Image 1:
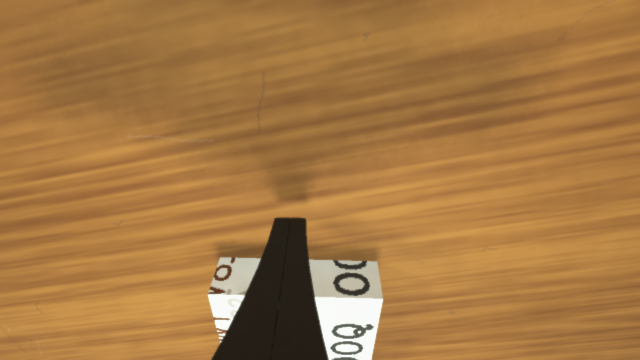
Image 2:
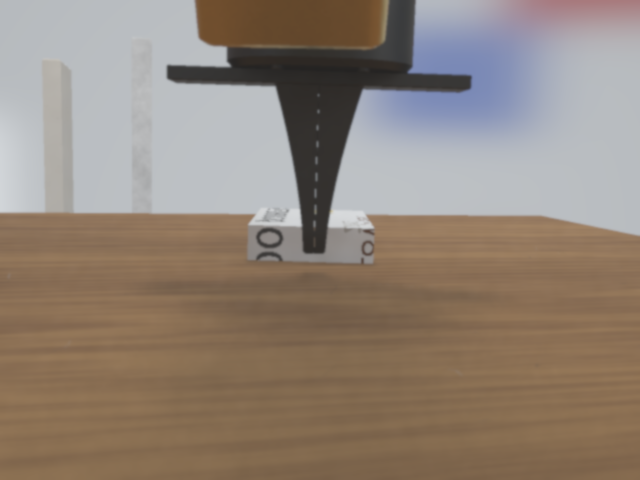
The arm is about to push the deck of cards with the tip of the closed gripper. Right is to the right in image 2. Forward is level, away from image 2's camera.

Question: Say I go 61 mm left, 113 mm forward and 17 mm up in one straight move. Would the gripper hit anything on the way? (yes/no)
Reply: yes
